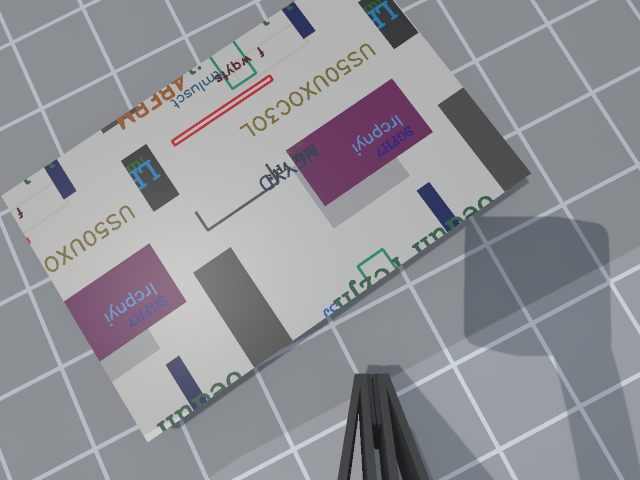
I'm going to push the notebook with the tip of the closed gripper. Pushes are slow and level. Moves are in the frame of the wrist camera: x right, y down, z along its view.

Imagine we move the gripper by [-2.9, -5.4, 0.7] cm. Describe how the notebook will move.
It slides along with almost no turn.

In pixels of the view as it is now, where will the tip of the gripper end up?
[269, 196]
